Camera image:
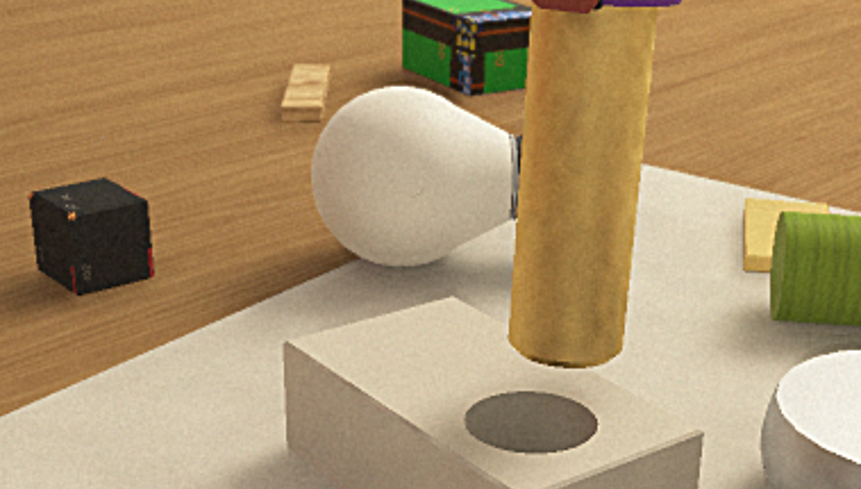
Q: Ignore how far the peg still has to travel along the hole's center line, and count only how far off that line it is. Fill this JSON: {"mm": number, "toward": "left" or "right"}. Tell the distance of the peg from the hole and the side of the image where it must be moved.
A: {"mm": 6.0, "toward": "left"}
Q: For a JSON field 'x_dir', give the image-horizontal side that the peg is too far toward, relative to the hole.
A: right
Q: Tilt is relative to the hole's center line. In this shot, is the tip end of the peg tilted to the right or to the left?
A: It's tilted to the left.
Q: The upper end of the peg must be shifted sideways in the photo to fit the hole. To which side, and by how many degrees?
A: Left, 2°
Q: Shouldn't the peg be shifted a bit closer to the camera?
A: Yes
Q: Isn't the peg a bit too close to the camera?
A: No
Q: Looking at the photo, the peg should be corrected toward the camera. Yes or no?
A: Yes
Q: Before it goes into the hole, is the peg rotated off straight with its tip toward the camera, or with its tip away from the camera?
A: It's rotated with its tip toward the camera.
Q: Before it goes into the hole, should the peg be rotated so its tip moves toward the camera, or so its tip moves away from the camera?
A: It should be rotated so its tip moves away from the camera.
